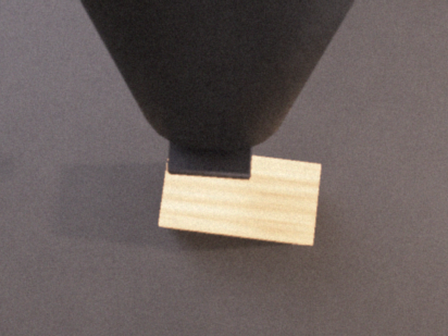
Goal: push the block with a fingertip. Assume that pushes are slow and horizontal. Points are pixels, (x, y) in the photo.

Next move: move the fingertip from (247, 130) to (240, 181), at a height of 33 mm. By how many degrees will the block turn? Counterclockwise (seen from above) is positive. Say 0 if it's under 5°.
0
